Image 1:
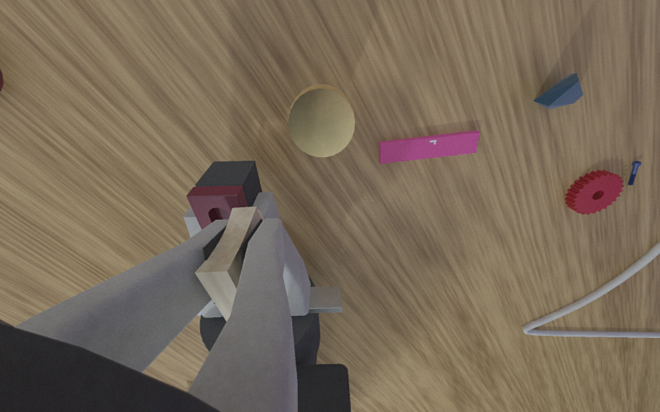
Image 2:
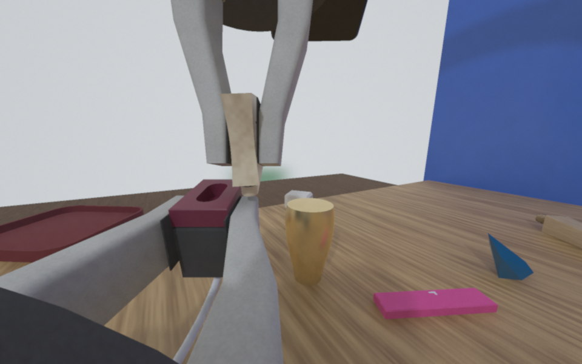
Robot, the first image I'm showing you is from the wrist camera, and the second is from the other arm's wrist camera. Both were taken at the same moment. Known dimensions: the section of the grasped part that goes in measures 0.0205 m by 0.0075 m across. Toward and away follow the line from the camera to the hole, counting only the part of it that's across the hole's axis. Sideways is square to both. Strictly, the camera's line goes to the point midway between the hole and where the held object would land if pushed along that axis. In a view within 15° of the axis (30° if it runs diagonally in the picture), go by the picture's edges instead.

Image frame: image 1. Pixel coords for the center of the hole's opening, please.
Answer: [222, 225]
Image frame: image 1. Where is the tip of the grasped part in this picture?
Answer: [258, 224]
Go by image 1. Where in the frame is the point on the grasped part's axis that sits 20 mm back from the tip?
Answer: [246, 254]
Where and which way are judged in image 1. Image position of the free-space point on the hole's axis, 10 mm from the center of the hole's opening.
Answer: [215, 240]
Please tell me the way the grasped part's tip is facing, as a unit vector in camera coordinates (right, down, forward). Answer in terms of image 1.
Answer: [0.03, -0.59, 0.81]
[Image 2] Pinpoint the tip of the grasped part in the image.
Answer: [251, 188]
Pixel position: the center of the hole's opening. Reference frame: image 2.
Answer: [212, 191]
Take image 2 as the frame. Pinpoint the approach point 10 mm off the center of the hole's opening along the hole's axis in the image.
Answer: [210, 171]
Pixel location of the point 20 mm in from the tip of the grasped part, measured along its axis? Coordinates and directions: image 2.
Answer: [247, 147]
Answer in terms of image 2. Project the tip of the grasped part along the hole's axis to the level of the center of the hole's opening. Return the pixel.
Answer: [251, 190]
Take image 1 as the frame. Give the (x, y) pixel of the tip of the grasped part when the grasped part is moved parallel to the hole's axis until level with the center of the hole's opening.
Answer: [259, 222]
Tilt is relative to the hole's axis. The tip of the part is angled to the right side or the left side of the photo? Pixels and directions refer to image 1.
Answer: It is angled to the right side.
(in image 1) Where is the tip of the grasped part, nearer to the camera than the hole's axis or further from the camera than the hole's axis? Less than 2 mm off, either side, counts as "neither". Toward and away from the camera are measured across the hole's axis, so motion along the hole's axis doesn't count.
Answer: nearer
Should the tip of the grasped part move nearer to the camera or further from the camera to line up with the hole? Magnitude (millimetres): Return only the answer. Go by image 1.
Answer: 10 mm further
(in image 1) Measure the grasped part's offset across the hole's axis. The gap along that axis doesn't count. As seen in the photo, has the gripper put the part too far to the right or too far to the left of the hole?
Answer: It has put it too far to the right.
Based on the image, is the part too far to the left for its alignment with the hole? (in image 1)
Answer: No
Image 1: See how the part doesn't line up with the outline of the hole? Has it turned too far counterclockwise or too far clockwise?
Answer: counterclockwise
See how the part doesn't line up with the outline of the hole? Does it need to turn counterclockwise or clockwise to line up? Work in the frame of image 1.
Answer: clockwise
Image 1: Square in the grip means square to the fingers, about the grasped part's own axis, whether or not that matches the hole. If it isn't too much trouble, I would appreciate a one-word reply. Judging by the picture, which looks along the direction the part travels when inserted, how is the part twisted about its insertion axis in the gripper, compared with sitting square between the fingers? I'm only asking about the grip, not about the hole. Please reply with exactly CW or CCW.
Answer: CCW
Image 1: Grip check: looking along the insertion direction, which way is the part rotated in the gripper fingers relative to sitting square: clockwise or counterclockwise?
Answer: Counterclockwise
